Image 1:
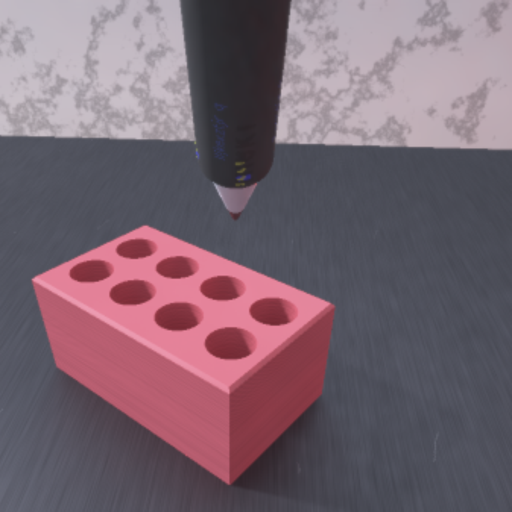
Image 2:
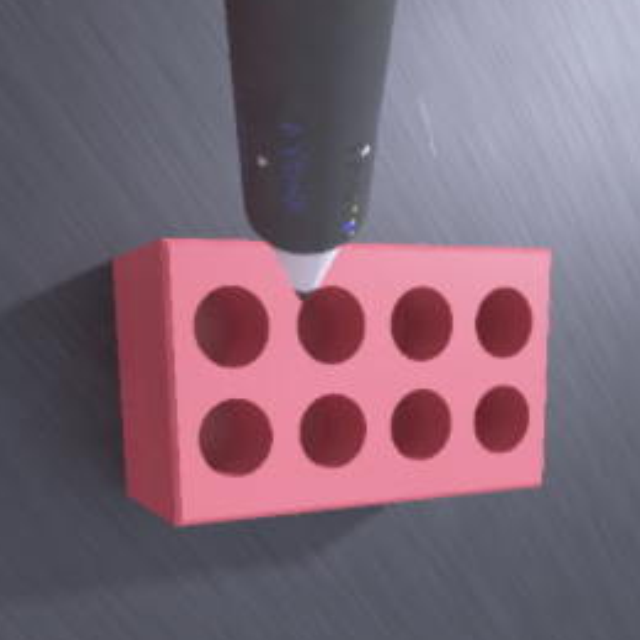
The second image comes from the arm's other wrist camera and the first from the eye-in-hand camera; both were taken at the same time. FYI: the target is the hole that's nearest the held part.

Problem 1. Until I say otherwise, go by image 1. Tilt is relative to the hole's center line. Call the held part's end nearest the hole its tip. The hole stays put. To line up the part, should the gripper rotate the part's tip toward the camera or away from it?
Rotate the tip 34.7° toward the camera.

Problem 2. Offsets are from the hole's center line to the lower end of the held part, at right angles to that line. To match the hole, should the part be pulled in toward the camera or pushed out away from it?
Pushed out

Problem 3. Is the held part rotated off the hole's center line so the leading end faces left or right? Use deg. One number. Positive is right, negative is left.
0.3

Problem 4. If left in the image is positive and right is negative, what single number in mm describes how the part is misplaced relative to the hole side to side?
-1.2 mm

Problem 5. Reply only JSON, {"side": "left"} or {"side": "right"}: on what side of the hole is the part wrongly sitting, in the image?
{"side": "right"}
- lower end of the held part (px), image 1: [235, 217]
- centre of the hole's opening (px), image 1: [230, 342]
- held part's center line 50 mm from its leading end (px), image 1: [235, 61]
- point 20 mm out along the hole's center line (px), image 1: [230, 290]
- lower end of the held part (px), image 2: [304, 298]
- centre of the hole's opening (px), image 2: [232, 327]
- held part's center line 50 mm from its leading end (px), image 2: [309, 52]
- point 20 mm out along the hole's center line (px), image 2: [269, 324]
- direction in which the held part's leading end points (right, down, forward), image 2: [0.00, 0.25, 0.97]
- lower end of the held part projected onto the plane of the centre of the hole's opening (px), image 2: [210, 309]
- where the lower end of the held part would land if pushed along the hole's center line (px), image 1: [234, 354]

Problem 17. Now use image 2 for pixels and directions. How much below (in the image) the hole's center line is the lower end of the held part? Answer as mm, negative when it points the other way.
-3.9

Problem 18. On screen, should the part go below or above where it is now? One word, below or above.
below
